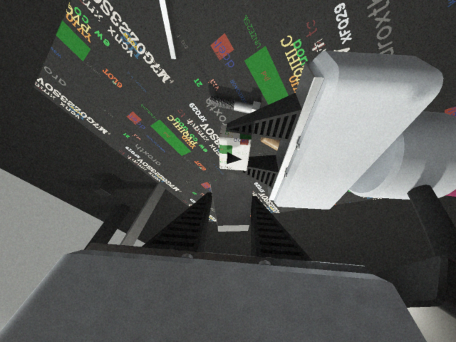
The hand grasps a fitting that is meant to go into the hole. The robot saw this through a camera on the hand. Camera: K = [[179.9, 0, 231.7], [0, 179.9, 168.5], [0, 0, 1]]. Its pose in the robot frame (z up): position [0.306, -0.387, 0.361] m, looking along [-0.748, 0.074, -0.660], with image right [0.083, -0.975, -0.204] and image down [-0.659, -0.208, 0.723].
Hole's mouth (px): (232, 158)
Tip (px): (231, 175)
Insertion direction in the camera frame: [0.07, -0.76, 0.65]
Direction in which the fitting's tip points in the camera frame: [-0.04, -0.77, 0.63]
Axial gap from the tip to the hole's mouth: 15.9 mm
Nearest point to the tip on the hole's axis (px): (230, 173)
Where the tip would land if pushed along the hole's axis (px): (232, 161)
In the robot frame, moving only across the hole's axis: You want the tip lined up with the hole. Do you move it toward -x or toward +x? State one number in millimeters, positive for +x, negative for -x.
2.9
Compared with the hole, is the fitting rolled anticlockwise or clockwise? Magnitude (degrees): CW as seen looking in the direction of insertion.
0.1° anticlockwise
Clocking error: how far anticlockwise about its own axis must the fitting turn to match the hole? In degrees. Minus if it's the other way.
-0.1
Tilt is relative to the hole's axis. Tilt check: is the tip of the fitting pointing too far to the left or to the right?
left
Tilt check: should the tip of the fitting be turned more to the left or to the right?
right
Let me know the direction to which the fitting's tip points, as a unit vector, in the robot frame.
[0.03, 0.24, -0.97]
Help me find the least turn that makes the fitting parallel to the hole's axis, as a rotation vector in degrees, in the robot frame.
[-6, 1, 0]
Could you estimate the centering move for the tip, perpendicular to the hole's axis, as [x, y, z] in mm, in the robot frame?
[2.9, 0.6, 0.1]
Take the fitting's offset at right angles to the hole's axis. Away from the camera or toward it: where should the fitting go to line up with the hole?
Toward it
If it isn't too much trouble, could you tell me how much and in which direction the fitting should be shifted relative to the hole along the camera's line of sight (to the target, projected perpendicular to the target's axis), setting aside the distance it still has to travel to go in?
2.9 mm toward the camera
